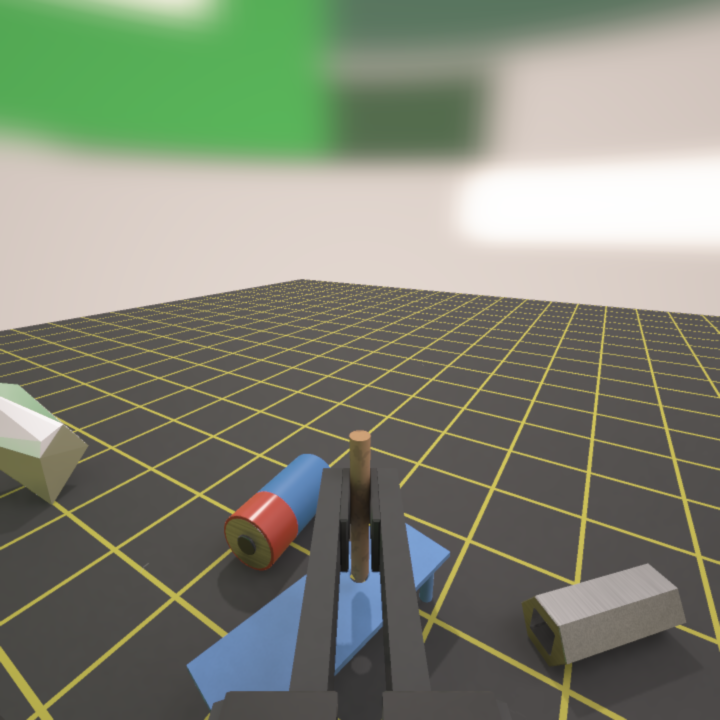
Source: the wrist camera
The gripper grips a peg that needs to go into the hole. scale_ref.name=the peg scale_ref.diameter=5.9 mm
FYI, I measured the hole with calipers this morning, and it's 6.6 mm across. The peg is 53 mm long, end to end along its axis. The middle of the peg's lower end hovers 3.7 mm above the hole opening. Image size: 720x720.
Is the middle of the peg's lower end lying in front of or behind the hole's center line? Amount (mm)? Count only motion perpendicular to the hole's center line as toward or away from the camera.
5.4 mm in front
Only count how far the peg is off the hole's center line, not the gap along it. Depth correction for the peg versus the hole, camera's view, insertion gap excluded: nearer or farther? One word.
farther
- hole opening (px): (359, 573)
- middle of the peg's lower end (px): (360, 579)
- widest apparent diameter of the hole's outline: 19 px
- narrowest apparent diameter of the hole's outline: 16 px
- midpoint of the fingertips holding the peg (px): (360, 490)
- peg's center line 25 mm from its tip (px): (360, 517)
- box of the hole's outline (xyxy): [349, 566, 368, 582]
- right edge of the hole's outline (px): (368, 573)
